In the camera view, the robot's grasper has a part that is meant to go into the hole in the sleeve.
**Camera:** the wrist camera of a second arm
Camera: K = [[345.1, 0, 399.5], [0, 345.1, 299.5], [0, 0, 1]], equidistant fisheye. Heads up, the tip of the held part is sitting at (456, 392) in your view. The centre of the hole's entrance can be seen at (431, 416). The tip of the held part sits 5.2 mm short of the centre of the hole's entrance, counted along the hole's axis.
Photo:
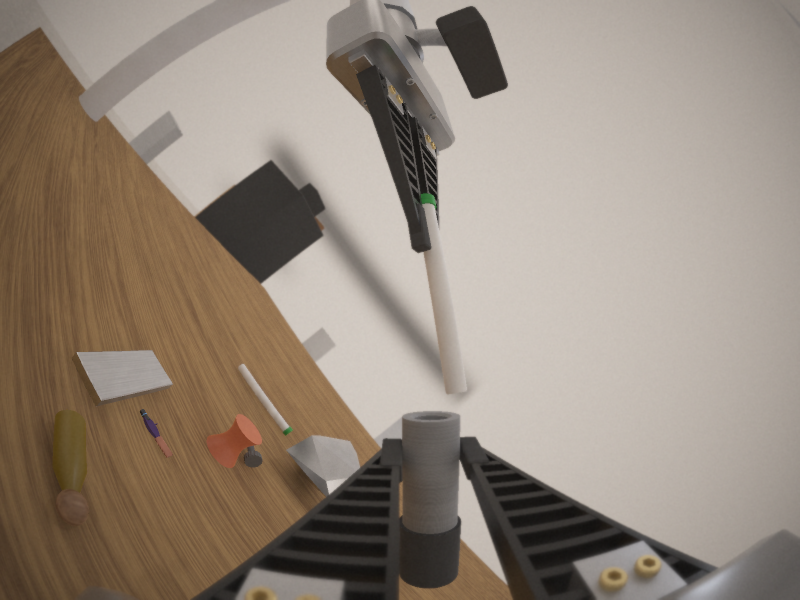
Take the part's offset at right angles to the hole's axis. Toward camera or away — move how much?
24.3 mm toward the camera.
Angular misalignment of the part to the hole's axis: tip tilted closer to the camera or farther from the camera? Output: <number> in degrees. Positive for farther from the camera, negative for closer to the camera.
-6.4
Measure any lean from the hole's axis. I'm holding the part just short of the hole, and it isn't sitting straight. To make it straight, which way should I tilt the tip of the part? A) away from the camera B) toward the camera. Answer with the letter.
A
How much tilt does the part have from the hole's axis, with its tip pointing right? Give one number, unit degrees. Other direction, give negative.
+8.2
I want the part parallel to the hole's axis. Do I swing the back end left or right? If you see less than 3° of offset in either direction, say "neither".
Right
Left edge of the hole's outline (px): (413, 415)
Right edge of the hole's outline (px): (449, 415)
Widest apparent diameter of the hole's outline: 35 px
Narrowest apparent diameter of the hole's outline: 7 px
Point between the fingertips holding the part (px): (428, 254)
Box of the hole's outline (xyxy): [413, 412, 448, 419]
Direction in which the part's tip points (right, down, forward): [0.13, 0.95, -0.27]
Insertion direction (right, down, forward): [0.01, 0.99, -0.14]
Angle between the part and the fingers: 0.0°
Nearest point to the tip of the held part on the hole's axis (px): (431, 401)
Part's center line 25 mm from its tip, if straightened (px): (456, 334)
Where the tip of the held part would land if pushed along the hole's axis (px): (456, 404)
